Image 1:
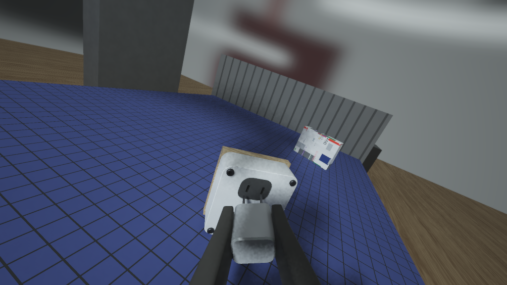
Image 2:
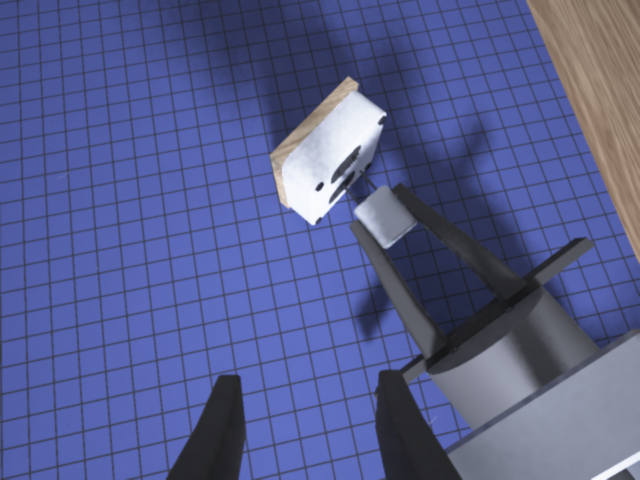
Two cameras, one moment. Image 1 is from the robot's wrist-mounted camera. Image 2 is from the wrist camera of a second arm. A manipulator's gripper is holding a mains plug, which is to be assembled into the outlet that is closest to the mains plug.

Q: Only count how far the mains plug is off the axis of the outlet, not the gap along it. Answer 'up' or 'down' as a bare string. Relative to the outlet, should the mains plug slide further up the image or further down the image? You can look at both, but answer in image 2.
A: up
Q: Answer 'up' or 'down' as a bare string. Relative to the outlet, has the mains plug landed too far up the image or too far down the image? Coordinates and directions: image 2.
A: down
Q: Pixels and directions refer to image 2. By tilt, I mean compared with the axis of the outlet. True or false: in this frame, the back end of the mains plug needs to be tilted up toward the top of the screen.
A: True
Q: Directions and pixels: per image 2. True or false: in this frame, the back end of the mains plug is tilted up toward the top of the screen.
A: False
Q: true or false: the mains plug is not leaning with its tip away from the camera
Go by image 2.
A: false
